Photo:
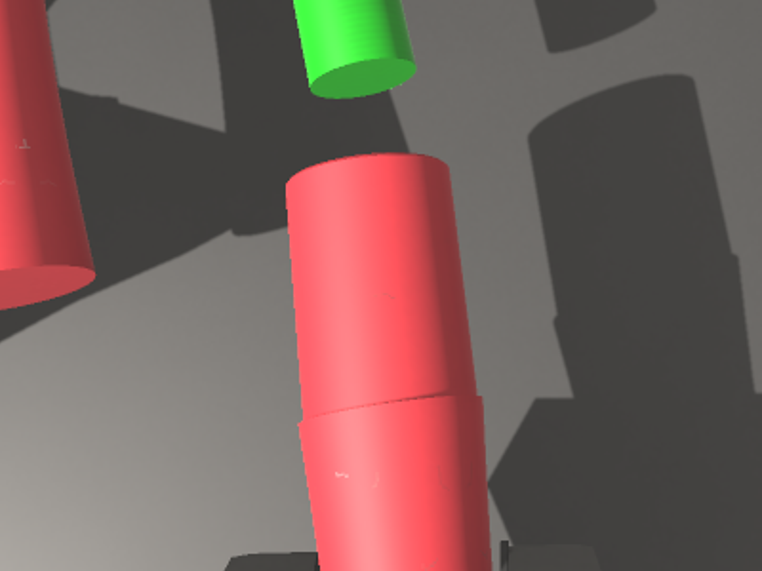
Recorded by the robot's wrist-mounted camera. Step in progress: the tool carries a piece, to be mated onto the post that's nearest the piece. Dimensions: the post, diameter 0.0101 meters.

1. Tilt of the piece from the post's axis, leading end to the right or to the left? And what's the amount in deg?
Right, 5.5°
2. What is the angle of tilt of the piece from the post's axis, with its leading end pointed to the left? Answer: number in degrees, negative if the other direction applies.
-5.5
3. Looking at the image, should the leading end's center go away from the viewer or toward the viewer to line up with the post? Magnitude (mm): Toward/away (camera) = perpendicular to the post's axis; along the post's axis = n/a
Toward, 0.1 mm
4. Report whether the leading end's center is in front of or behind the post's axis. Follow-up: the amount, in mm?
Behind, 0.1 mm
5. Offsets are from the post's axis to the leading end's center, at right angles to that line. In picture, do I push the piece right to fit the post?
Yes
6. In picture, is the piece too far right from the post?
No
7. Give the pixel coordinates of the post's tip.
[363, 78]
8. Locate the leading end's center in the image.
[368, 176]
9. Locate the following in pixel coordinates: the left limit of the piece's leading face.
[286, 186]
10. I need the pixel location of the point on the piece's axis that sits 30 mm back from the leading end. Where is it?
[402, 520]
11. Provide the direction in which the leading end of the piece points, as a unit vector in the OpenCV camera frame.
[-0.15, -0.93, 0.34]
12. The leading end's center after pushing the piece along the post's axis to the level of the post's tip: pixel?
[349, 82]
